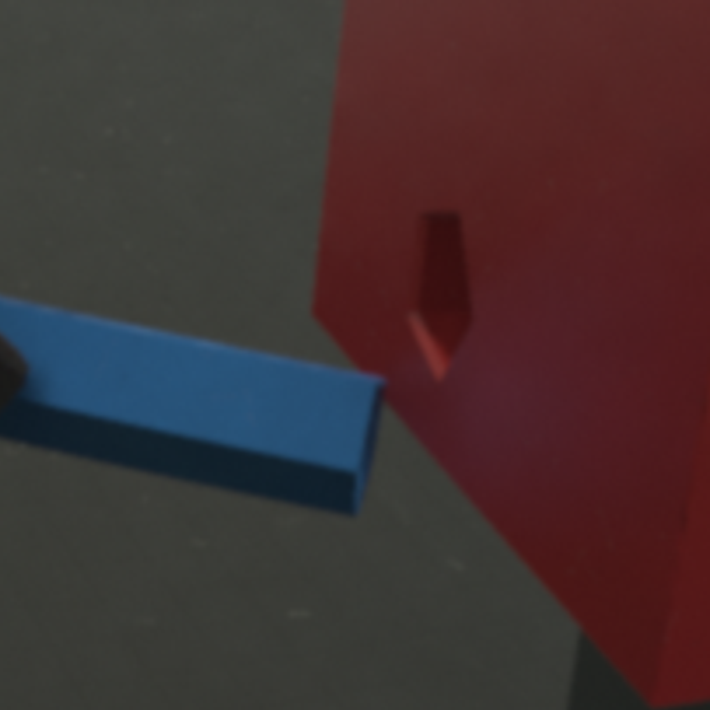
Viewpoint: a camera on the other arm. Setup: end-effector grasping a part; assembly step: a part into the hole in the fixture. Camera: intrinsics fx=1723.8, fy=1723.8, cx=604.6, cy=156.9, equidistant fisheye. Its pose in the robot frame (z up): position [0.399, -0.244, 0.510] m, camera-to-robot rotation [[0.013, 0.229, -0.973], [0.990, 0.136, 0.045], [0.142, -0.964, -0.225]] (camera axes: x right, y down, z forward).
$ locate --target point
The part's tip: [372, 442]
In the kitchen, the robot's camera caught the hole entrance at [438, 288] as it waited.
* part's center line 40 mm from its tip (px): [50, 373]
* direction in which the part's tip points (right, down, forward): [0.98, 0.19, 0.04]
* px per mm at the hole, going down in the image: 8.9
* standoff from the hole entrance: 3.5 mm
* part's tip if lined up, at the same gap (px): [409, 288]
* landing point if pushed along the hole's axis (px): [400, 441]
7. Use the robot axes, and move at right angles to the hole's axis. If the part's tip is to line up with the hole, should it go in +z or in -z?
+z
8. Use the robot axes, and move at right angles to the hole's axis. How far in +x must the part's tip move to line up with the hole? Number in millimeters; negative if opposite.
5.3
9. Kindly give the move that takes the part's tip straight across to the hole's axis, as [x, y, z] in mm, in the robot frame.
[5.3, 2.5, 21.4]
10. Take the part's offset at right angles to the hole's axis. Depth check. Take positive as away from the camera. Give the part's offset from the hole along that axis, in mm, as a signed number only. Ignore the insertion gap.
+13.6
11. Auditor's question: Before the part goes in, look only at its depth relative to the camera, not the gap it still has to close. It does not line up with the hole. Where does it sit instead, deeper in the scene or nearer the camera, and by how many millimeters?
Deeper in the scene, 13.6 mm
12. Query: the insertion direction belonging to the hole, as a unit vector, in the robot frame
[-0.43, 0.90, 0.00]
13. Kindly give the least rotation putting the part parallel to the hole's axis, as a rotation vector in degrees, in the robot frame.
[3, 1, 27]
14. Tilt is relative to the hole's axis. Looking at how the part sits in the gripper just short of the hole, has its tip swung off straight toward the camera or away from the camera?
Its tip has swung 24° toward the camera.
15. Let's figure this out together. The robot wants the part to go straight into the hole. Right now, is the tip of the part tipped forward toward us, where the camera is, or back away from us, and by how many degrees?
Forward toward us, 24 degrees.
